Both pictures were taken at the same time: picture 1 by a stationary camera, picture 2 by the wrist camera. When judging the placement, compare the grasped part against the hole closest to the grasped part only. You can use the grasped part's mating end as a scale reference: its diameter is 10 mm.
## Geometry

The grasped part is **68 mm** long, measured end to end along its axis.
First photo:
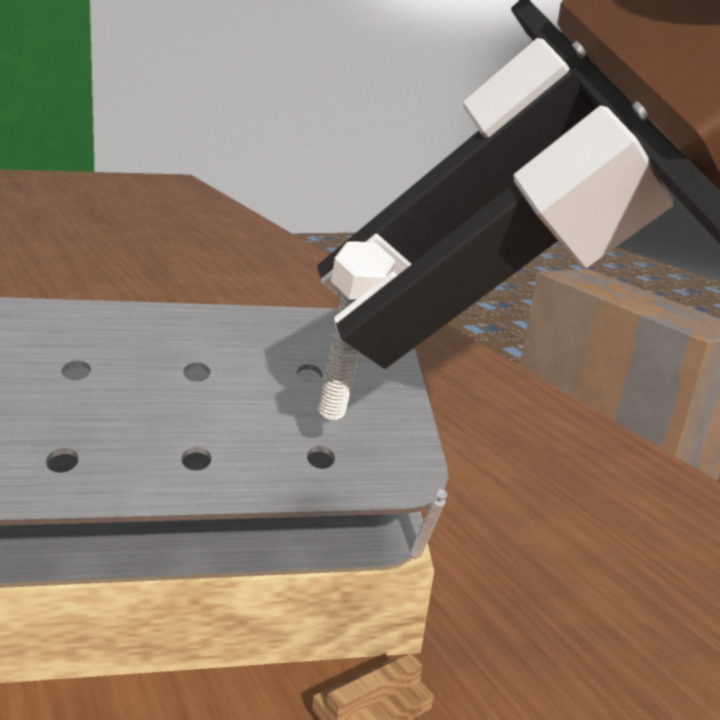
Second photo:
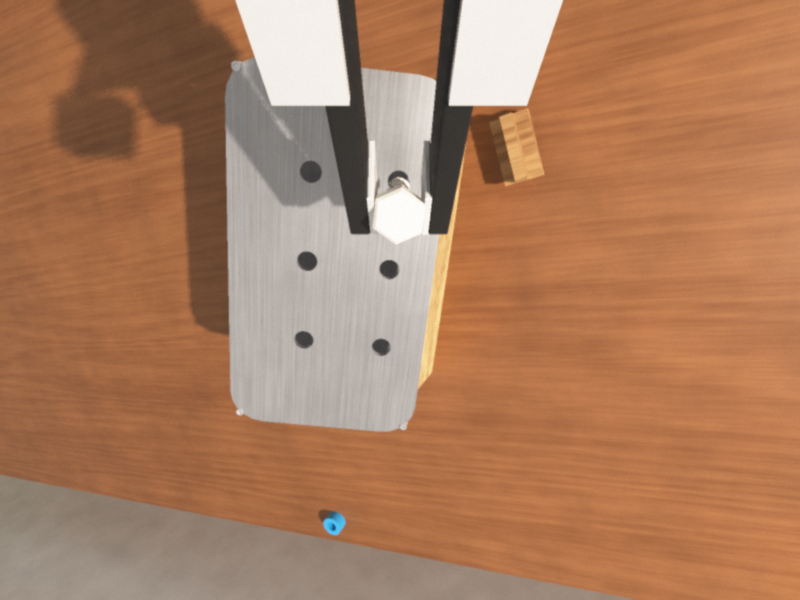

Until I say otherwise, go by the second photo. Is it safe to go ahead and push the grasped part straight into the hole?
Yes. It's lined up and straight, so guide it straight in.

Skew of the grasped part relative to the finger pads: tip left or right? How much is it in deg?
0°

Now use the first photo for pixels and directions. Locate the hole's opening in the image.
(321, 457)

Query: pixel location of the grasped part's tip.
(331, 409)

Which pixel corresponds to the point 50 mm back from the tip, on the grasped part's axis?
(355, 303)

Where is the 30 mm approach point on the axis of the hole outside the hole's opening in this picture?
(332, 405)

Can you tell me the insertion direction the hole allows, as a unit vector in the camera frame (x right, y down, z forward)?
[-0.17, 0.70, 0.69]

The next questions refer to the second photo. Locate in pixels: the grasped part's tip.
(398, 188)

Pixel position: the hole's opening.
(398, 181)

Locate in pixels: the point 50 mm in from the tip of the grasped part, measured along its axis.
(398, 207)

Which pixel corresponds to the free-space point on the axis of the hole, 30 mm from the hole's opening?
(398, 189)

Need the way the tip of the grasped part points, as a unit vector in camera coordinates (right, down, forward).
[0.00, -0.35, 0.94]

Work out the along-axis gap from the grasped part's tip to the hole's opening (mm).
27.4 mm

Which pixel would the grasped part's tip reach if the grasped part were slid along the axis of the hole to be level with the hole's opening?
(398, 181)

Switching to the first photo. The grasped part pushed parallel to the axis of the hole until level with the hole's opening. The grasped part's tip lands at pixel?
(321, 457)

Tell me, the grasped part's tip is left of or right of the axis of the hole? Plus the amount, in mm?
Right, 0.1 mm
